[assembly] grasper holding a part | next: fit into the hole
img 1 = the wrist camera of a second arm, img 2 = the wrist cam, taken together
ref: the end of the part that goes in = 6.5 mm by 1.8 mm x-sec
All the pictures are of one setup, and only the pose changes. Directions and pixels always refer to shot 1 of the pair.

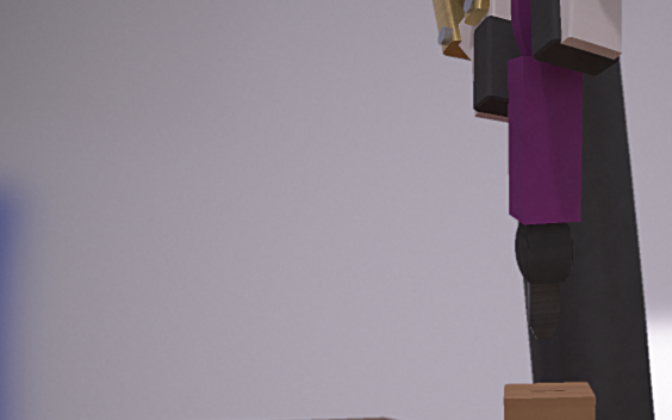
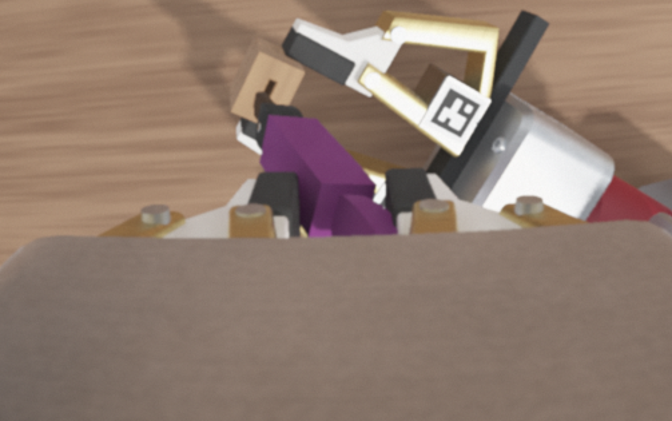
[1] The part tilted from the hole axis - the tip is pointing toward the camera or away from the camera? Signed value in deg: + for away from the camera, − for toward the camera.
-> 14

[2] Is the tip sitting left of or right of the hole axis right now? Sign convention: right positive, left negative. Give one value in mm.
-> -0.8

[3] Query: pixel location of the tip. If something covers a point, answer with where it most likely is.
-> x=543, y=337

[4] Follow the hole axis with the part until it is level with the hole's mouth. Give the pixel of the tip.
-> x=543, y=386

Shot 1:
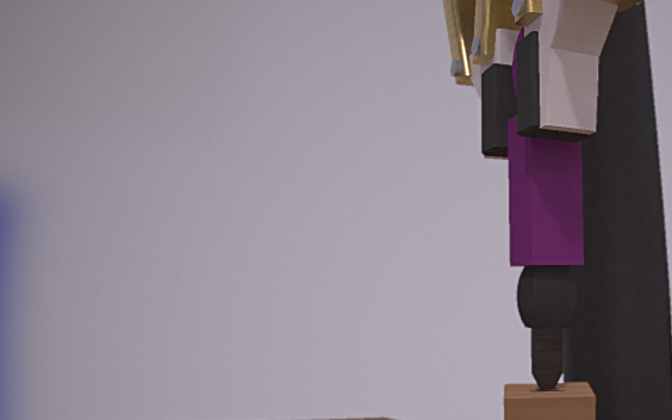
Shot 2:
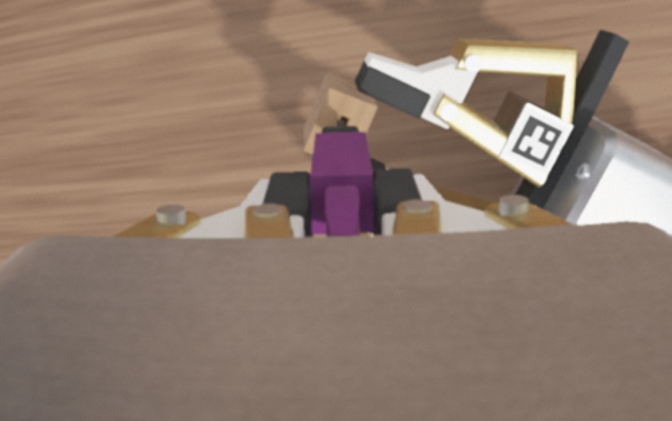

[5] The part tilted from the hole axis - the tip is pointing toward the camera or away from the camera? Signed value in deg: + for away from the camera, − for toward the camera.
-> -3

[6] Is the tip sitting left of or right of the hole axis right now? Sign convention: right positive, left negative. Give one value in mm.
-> 0.0

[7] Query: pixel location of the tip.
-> x=547, y=389

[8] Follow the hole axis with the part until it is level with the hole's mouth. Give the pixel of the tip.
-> x=547, y=390

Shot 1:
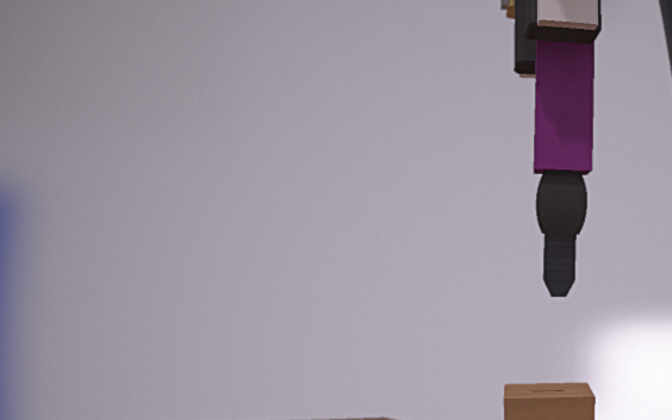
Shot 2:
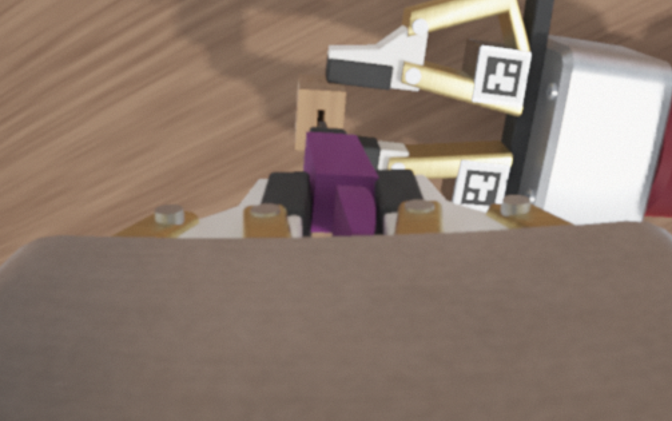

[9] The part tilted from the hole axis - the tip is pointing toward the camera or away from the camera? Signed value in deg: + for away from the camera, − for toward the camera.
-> 2

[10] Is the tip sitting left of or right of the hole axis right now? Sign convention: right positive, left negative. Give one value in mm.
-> 2.4

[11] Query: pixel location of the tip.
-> x=558, y=296

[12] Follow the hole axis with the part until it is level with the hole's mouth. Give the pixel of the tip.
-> x=559, y=388
